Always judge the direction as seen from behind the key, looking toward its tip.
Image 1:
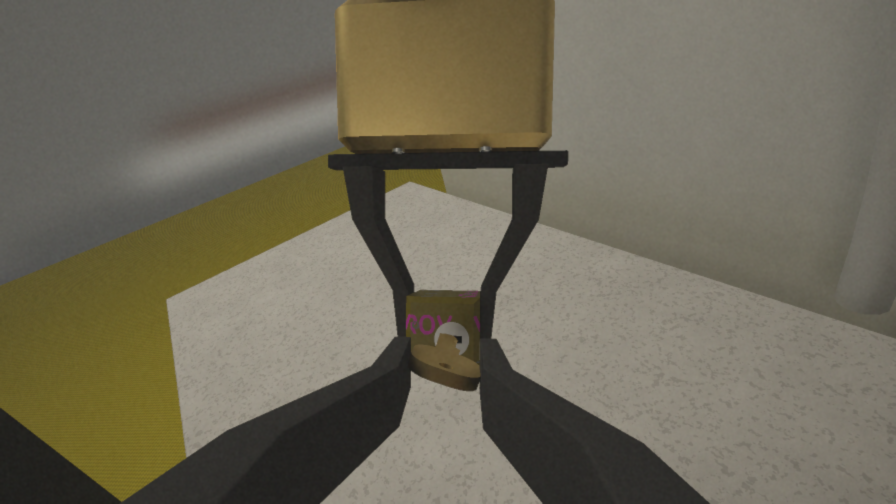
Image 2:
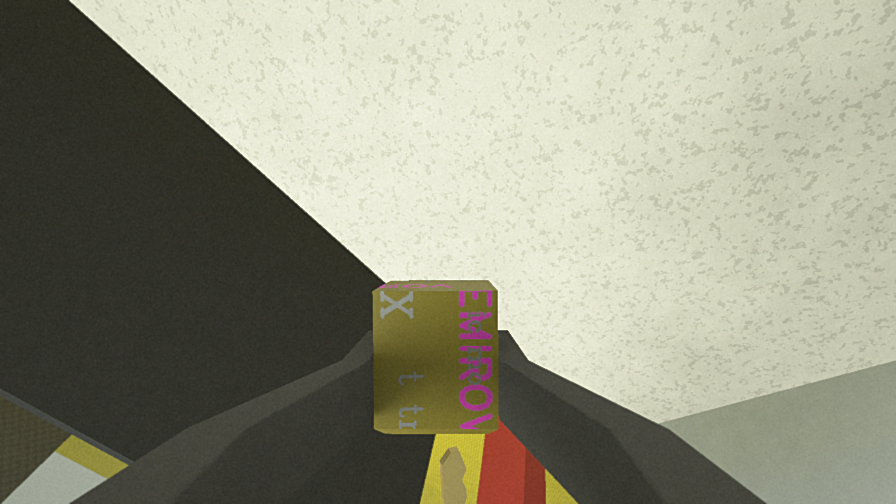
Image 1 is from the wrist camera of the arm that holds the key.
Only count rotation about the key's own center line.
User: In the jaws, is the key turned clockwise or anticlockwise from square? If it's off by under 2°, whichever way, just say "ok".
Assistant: Clockwise
